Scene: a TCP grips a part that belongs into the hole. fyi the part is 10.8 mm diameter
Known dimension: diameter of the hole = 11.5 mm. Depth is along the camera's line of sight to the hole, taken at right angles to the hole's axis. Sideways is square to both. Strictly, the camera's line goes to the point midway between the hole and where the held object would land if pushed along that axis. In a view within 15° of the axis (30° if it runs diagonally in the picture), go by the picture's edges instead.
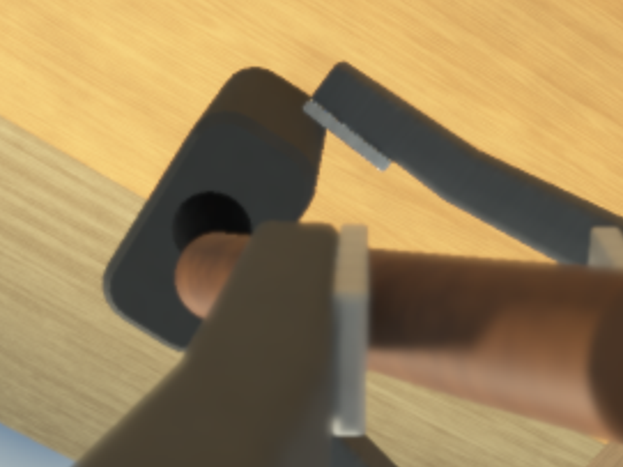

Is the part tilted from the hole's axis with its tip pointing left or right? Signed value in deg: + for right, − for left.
-17
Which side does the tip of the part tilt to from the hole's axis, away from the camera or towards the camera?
away
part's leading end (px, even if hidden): [216, 276]
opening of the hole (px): [211, 230]
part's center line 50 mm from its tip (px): [398, 313]
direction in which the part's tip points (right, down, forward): [-0.44, 0.06, 0.89]
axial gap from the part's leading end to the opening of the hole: 18.5 mm
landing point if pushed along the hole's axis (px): [233, 232]
